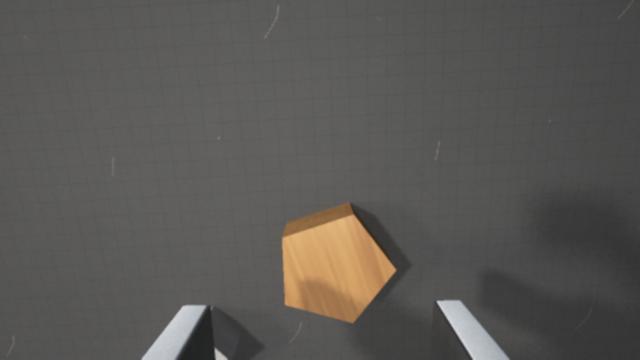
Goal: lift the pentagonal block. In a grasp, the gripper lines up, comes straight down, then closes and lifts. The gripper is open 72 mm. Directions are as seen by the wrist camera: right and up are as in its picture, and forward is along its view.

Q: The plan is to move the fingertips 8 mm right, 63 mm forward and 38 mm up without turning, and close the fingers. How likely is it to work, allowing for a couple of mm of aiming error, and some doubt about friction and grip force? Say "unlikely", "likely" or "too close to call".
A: unlikely

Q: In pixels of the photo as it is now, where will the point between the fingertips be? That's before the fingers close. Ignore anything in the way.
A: (335, 202)

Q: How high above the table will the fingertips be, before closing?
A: 6 mm

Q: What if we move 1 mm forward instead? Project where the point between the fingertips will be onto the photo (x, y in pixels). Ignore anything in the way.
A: (322, 330)

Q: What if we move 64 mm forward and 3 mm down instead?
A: (321, 279)

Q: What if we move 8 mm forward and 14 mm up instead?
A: (322, 281)

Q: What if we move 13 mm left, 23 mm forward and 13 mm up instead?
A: (290, 270)

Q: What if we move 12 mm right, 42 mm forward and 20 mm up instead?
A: (347, 244)

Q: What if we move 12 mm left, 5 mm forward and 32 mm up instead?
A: (288, 230)
